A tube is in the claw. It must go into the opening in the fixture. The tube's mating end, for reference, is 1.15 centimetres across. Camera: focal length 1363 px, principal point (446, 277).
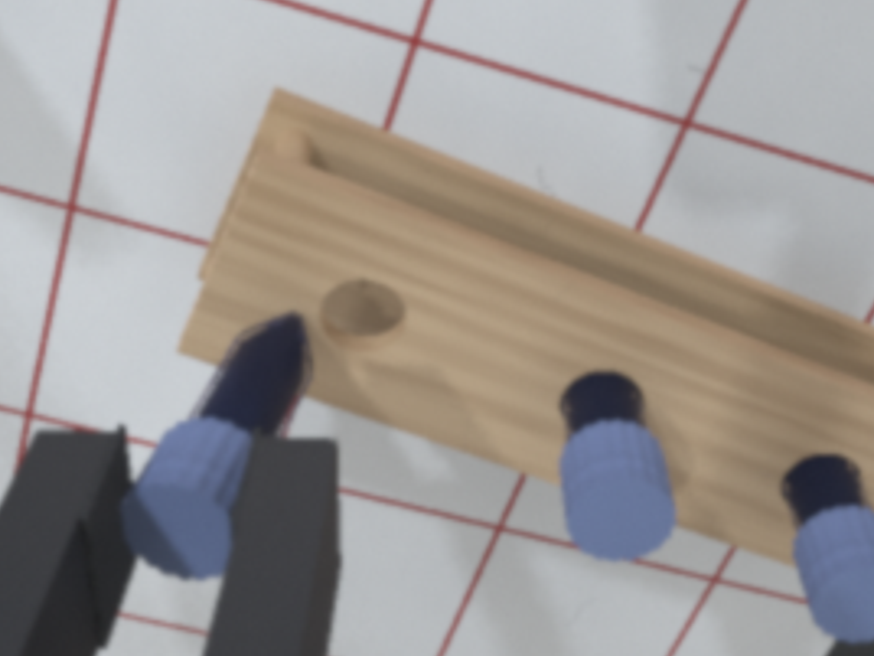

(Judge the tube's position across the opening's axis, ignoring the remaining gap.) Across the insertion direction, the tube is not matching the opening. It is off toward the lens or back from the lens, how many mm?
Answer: Back from the lens, 1.5 mm.
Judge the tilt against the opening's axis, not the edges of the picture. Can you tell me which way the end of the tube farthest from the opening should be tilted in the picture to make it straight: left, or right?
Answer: Right
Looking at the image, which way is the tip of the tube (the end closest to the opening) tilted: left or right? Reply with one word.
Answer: right
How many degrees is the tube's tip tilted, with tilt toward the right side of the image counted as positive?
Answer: 12°
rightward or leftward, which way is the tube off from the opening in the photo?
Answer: leftward
